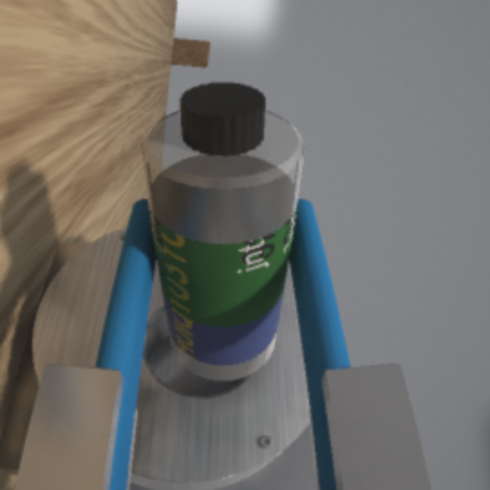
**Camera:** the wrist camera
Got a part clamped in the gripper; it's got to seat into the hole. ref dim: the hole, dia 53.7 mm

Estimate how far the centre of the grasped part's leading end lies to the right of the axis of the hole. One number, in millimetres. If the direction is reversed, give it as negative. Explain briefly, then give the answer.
Leading end at (222, 337), hole at (200, 343)
Gap along the axis ≈ 9.4 mm
Pushed straight in, it lands at (220, 346)
Its miss has a component of 20.3 px to the right
Scale that way ≈ 2.05 px/mm
Offset = 20.3 / 2.05 = 9.9 mm
=> 9.9
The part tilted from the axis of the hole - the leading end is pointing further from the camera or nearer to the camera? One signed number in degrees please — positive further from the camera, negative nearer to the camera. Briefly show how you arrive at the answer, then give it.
If it were straight, the part would be seen about 29° from end-on
It's seen about 33° from end-on
Its rear end leans 33 - 29 = 4° further from the camera, so its leading end points nearer to the camera
=> -4
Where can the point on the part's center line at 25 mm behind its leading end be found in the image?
(222, 305)
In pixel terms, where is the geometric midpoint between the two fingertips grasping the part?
(222, 217)
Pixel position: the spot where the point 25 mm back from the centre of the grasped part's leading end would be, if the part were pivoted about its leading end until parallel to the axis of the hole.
(229, 309)
